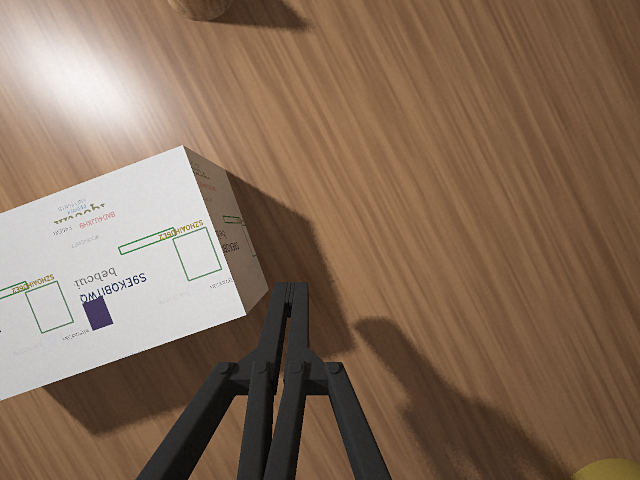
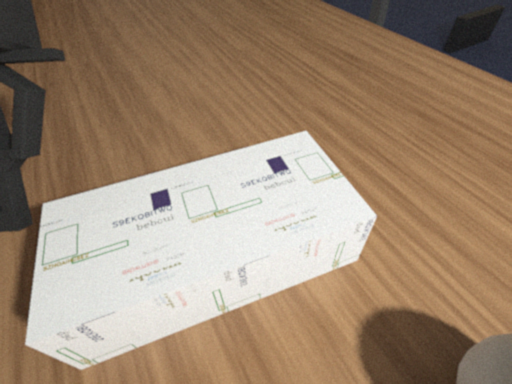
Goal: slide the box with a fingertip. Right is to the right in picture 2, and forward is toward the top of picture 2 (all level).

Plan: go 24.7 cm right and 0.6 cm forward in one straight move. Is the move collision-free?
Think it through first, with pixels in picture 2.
Path of the gripper's tip: (13, 228) to (370, 212)
Height above the table: 4.4 cm to 4.4 cm
After 1.3 cm, a finger hits the box at (43, 203).
Answer: No
